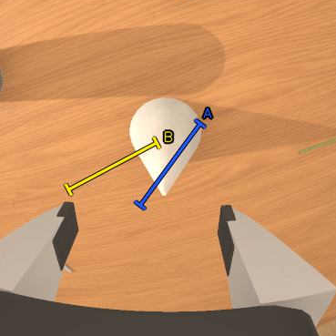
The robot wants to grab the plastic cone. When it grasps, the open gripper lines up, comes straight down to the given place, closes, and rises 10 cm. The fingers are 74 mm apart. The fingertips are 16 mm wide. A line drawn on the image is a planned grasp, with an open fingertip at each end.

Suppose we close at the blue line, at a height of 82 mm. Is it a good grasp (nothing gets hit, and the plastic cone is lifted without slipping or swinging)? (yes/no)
yes
